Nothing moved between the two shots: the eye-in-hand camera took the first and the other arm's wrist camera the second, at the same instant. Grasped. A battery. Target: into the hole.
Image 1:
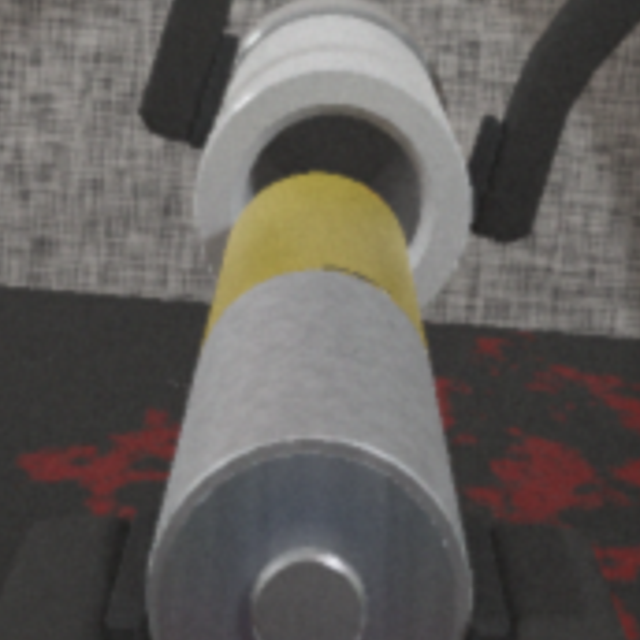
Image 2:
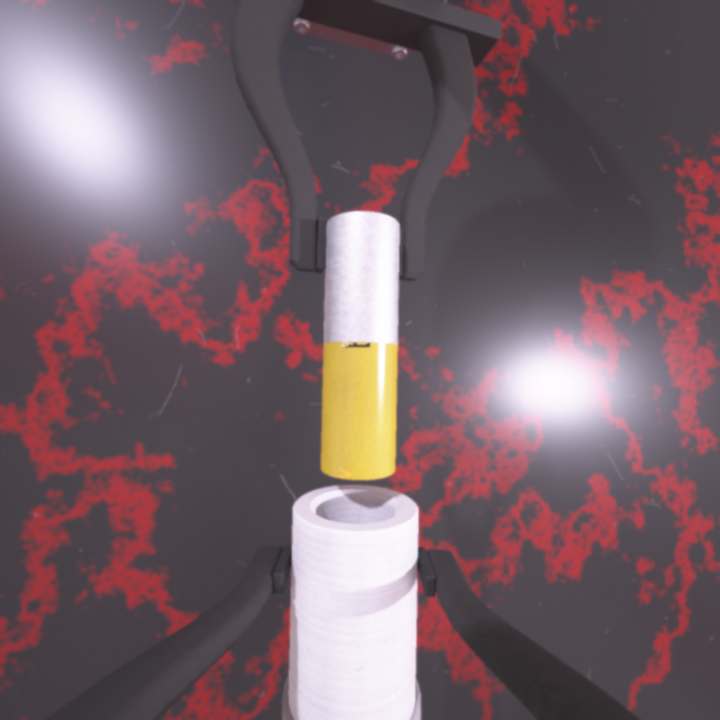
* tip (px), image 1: (316, 264)
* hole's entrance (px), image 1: (332, 206)
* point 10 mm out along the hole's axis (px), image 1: (332, 229)
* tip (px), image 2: (357, 469)
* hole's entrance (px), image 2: (355, 504)
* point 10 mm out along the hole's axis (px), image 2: (356, 467)
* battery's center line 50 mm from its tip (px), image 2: (361, 294)
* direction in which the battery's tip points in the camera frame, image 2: [-0.02, 1.00, -0.02]
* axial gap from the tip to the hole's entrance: 8 mm
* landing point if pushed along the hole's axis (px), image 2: (357, 498)
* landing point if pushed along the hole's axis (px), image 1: (317, 243)
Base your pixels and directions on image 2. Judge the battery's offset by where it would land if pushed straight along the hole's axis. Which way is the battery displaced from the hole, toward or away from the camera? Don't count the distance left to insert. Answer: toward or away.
away
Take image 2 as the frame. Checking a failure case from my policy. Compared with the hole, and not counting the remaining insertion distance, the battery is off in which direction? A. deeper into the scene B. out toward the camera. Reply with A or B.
A
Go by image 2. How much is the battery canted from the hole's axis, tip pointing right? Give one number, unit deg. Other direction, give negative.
0
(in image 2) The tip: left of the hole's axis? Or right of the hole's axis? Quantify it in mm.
0 mm
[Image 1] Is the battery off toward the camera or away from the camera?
away from the camera
